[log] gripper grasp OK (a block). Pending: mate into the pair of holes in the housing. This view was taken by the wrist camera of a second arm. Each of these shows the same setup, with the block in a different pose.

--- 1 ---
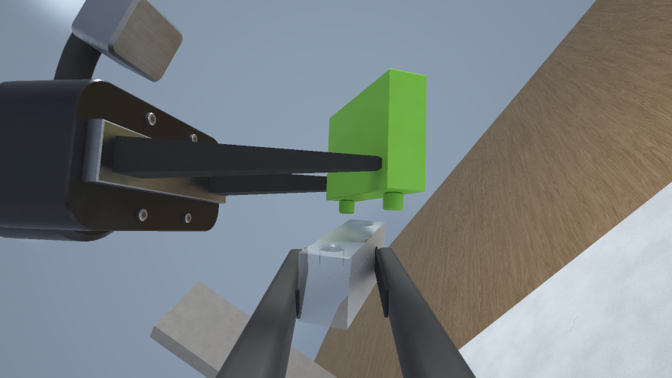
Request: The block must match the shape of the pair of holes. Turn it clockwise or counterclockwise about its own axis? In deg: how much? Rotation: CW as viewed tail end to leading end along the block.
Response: 37.6° clockwise

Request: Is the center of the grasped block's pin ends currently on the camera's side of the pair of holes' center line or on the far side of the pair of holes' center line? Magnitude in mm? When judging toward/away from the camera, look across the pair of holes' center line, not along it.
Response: 3 mm to the far side

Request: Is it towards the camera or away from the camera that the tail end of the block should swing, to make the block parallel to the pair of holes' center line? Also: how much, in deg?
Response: 12.7° towards

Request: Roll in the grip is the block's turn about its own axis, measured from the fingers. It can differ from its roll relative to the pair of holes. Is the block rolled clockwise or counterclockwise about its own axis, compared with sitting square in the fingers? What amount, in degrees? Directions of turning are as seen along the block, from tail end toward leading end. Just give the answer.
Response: 27.9° counterclockwise

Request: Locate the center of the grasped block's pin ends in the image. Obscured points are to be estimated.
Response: (366, 212)

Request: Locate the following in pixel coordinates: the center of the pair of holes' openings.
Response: (349, 234)

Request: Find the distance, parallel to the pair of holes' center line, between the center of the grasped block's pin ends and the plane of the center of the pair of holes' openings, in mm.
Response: 9 mm

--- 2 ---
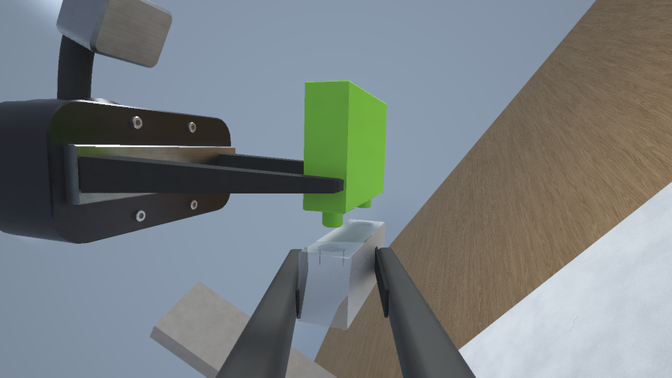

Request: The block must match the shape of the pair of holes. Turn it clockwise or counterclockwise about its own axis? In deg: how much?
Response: 0.0°

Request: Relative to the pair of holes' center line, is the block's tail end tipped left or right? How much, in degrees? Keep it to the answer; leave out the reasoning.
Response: 0.0°

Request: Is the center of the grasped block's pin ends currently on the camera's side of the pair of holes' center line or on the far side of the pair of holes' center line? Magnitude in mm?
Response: 0 mm

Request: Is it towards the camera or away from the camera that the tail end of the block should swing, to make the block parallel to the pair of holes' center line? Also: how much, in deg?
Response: 0.0°

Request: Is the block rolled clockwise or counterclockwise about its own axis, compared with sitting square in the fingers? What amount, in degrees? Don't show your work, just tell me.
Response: 0.0°

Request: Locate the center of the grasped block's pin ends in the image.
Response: (350, 215)

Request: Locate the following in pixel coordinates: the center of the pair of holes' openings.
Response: (349, 234)

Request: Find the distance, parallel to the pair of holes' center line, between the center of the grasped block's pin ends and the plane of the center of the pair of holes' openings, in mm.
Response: 8 mm

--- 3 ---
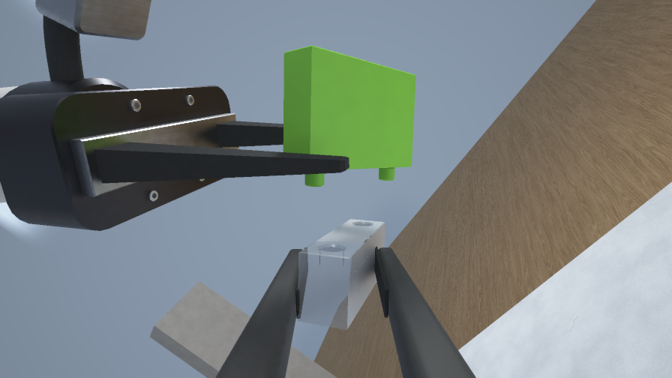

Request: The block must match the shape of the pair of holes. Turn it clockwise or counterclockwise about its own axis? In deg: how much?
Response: 25.9° counterclockwise

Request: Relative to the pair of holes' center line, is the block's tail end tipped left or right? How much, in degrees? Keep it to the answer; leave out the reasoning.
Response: 0.0°

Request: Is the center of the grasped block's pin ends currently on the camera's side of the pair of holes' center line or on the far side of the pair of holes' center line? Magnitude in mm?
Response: 6 mm to the far side

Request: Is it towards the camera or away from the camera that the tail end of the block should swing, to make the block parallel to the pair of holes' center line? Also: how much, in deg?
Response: 0.0°

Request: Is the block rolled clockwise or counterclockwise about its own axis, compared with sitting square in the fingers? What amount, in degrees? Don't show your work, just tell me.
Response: 26.0° clockwise

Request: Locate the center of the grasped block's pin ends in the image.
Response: (354, 182)

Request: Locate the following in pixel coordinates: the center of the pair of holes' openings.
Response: (349, 234)

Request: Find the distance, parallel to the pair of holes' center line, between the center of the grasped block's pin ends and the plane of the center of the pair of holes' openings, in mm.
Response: 20 mm

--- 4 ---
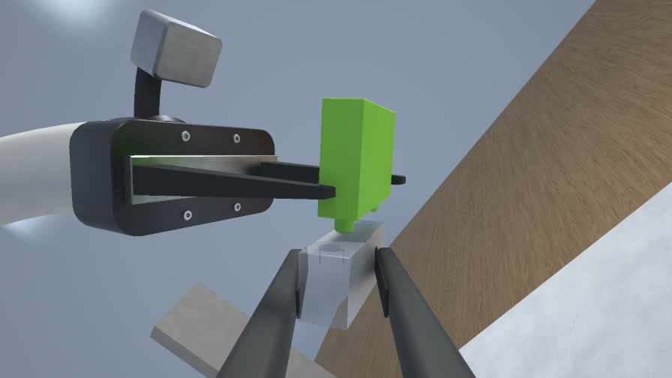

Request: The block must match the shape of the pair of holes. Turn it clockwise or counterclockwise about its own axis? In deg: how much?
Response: 0.2° counterclockwise

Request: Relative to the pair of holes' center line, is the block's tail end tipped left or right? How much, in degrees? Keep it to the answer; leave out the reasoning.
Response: 1.4° right

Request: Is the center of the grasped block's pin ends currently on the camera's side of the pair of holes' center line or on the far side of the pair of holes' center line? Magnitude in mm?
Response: 9 mm to the far side

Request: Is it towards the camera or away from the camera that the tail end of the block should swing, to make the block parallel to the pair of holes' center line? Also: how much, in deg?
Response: 1.6° away

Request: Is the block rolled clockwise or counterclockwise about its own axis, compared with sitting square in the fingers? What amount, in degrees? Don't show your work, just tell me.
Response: 12.3° counterclockwise

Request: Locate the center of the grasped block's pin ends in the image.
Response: (359, 219)

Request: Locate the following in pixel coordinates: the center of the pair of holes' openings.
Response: (349, 234)

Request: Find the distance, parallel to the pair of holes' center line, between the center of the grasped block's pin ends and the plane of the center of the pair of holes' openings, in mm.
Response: 4 mm

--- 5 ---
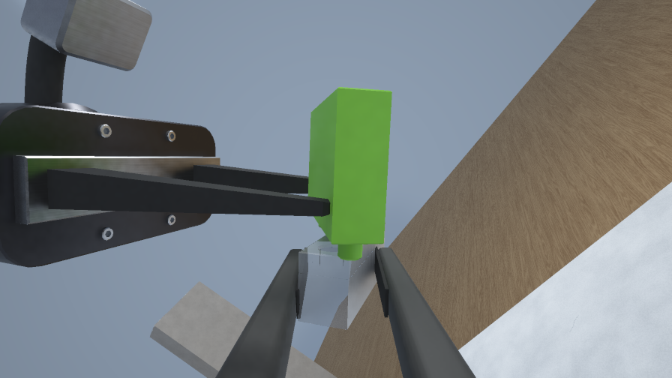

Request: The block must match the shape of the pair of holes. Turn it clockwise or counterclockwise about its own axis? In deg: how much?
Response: 28.1° clockwise

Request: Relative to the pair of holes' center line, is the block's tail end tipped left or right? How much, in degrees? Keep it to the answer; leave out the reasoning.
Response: 0.9° right

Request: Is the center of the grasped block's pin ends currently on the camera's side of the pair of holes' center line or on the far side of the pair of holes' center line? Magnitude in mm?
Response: 19 mm to the camera's side

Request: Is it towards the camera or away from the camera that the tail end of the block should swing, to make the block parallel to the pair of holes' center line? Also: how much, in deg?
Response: 1.0° towards

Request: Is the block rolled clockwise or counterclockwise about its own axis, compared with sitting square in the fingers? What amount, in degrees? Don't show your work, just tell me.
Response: 28.1° counterclockwise

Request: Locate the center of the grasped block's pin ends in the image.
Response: (336, 239)

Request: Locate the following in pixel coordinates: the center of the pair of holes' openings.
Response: (349, 234)

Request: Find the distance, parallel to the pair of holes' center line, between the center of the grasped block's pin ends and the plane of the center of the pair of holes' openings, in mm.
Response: 2 mm

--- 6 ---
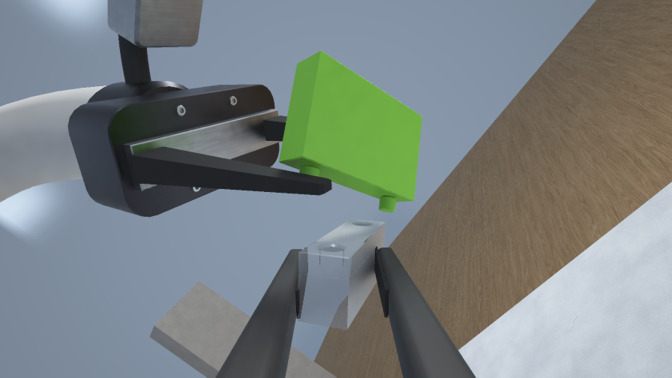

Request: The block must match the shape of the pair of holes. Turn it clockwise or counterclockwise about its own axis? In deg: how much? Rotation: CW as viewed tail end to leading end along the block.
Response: 31.1° counterclockwise

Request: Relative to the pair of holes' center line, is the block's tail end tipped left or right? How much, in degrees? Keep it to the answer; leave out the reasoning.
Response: 6.0° right

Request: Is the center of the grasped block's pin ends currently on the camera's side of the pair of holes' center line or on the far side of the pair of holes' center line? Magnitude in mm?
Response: 0 mm

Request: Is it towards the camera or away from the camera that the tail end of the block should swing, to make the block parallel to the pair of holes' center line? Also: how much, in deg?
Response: 20.0° towards

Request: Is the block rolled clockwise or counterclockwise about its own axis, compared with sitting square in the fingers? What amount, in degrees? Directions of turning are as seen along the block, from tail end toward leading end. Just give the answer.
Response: 14.8° clockwise

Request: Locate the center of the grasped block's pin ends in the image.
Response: (350, 198)

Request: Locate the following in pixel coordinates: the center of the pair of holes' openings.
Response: (349, 234)

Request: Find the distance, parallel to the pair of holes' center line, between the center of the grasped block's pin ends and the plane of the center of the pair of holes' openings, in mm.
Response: 14 mm

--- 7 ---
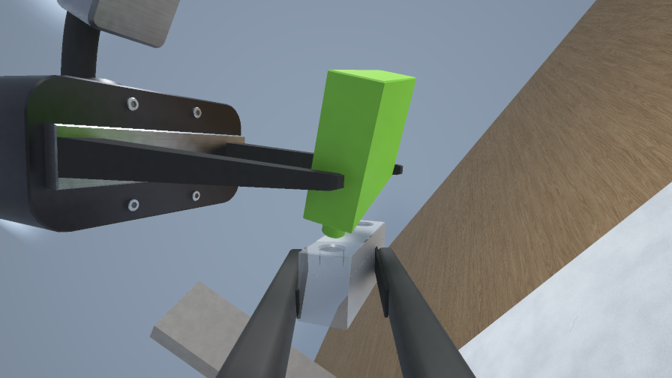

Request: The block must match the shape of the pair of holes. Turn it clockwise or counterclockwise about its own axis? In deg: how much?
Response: 1.0° clockwise

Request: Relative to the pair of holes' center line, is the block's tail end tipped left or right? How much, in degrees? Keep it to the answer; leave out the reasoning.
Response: 9.7° right

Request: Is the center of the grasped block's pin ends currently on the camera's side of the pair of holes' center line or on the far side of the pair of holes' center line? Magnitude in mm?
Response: 15 mm to the camera's side

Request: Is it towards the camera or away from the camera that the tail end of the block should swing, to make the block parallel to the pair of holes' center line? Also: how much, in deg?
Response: 14.0° away

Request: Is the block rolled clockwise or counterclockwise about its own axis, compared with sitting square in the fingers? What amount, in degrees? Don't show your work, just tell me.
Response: 6.8° counterclockwise

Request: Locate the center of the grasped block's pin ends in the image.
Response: (352, 209)

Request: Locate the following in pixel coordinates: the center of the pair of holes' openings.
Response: (349, 234)

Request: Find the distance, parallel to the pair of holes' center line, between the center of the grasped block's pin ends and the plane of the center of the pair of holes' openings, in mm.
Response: 13 mm

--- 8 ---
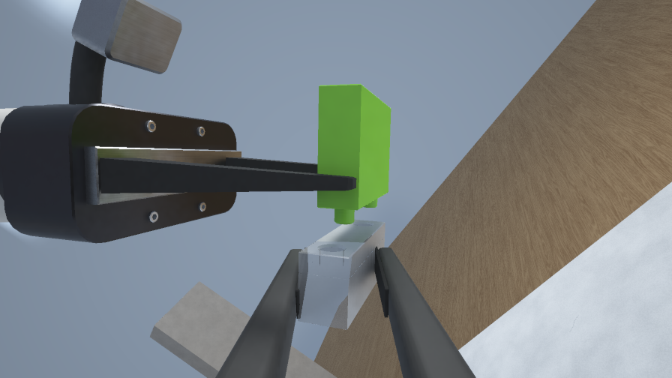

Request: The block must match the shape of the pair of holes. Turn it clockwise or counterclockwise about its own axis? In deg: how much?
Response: 1.1° clockwise

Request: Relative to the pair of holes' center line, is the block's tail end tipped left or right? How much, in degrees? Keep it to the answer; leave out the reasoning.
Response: 0.4° left

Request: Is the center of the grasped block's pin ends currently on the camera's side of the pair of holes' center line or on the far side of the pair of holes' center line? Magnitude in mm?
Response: 6 mm to the far side

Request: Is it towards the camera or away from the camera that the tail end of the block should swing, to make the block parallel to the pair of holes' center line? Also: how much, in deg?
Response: 1.1° towards

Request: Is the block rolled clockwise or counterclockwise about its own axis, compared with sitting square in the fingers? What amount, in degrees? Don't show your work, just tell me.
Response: 0.0°

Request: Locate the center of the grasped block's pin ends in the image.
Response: (358, 213)

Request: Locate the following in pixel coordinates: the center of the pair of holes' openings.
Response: (349, 234)

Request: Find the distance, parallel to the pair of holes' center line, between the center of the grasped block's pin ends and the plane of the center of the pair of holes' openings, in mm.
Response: 7 mm
